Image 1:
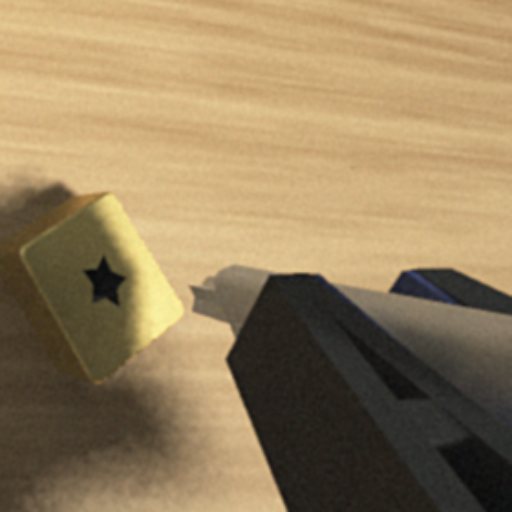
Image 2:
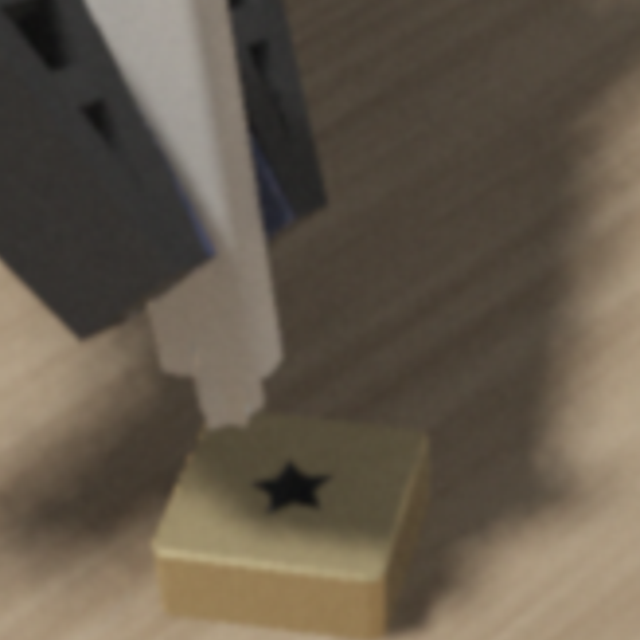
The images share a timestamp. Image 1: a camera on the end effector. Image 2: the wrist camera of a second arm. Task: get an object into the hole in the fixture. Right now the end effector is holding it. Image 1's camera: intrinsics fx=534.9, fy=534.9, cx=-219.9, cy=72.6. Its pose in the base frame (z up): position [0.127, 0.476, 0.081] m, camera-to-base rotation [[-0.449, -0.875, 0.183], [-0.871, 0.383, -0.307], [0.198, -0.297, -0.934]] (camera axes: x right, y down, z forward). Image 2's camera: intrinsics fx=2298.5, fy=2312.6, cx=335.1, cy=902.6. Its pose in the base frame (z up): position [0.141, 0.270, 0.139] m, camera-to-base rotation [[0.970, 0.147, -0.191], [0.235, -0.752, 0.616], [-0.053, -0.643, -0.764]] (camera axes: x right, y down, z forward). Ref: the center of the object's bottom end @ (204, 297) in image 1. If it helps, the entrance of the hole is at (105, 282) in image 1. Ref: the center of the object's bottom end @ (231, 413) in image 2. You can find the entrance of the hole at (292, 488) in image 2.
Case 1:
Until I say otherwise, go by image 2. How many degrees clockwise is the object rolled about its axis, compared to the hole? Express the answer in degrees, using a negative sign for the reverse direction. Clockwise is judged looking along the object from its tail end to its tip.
8
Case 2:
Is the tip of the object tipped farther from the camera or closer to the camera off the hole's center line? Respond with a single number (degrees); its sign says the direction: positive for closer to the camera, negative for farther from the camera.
8
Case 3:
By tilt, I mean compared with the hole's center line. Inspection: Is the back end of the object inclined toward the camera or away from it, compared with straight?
The back end is inclined 8° away from the camera.
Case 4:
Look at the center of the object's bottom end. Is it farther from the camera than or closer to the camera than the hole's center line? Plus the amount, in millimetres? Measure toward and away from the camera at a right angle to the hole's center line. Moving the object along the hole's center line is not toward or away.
2.8 mm closer
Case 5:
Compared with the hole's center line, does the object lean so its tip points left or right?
right
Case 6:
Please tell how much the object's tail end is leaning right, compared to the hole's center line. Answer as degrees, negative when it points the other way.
-4
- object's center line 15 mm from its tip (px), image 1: (338, 333)
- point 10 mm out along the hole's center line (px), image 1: (163, 287)
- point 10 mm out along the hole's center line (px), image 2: (284, 395)
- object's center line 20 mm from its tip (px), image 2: (189, 188)
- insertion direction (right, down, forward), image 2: [0.05, 0.64, 0.76]
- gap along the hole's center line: 10.8 mm
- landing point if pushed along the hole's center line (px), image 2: (242, 514)
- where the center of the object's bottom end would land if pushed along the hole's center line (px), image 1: (136, 290)
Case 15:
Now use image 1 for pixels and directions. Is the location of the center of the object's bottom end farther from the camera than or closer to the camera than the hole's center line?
farther
